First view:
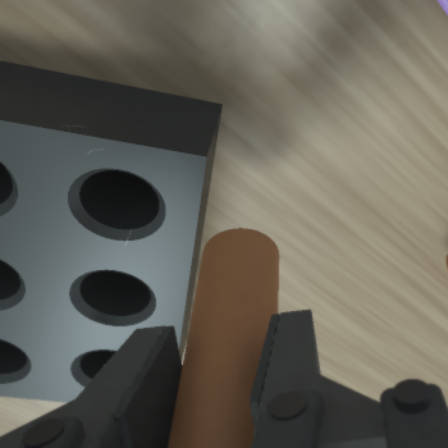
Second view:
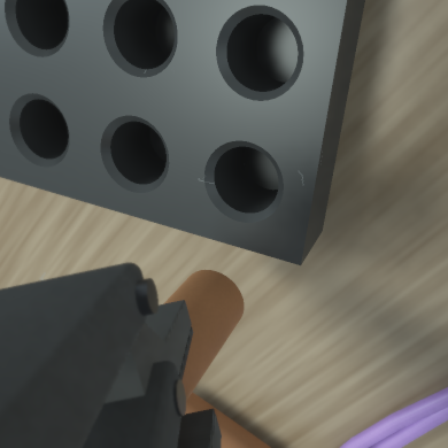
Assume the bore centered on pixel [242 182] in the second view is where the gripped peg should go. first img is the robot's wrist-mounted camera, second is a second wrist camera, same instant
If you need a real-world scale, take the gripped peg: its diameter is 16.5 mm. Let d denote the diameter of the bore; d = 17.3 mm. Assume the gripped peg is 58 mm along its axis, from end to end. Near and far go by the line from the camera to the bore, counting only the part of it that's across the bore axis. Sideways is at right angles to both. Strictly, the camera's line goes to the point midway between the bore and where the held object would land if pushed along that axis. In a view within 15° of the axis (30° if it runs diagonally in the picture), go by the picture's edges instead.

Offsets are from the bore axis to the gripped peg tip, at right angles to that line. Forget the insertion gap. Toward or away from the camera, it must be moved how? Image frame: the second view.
Toward the camera
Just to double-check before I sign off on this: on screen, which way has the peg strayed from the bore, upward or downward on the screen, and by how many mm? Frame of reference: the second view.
Downward, 15.4 mm
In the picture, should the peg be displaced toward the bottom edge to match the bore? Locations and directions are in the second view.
No
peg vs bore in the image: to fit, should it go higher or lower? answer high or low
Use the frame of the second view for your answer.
high
